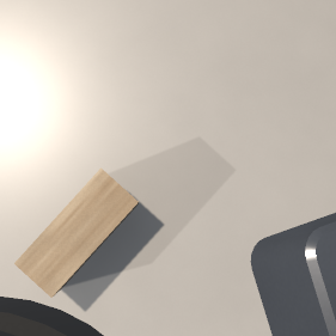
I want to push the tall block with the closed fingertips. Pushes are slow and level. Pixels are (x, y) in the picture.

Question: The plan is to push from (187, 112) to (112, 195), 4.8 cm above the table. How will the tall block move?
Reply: It slides along with almost no turn.
